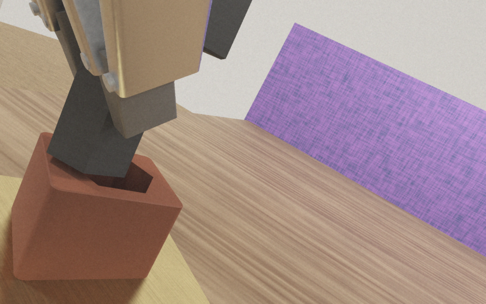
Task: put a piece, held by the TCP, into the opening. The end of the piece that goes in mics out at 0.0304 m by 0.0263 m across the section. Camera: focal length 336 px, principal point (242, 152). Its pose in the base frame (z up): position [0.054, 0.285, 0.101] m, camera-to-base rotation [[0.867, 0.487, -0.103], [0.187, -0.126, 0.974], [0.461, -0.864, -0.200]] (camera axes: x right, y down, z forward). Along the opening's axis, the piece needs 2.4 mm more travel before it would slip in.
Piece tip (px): (90, 158)
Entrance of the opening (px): (112, 168)
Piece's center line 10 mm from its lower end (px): (99, 134)
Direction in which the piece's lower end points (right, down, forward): [-0.43, 0.89, 0.16]
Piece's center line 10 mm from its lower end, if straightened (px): (100, 134)
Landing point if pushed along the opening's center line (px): (87, 164)
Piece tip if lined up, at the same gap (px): (115, 163)
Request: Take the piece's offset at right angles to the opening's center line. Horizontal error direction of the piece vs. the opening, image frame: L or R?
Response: L
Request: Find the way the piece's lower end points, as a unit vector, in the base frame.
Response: [0.04, -0.03, -1.00]
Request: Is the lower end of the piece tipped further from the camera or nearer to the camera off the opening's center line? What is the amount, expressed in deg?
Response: 2.8 degrees nearer
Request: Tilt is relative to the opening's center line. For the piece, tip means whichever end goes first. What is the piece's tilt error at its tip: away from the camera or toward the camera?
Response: The tip is off by 2.8° toward the camera.
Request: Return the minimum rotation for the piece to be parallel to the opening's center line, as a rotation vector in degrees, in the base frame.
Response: [2, 2, 0]
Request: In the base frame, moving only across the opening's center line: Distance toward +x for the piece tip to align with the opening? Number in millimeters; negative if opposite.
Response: 6.3
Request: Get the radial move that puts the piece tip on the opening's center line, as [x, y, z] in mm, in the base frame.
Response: [6.3, 7.4, 0.0]
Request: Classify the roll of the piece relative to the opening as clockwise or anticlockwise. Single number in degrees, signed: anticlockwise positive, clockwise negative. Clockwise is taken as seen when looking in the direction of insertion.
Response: 10.6
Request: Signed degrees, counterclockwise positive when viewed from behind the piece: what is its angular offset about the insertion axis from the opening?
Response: +10.6
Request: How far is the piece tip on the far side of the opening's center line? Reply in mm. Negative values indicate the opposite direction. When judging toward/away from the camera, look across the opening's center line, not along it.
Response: -3.8
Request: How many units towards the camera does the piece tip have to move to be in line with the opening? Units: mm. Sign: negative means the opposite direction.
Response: -3.8
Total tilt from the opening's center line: 3.0 degrees
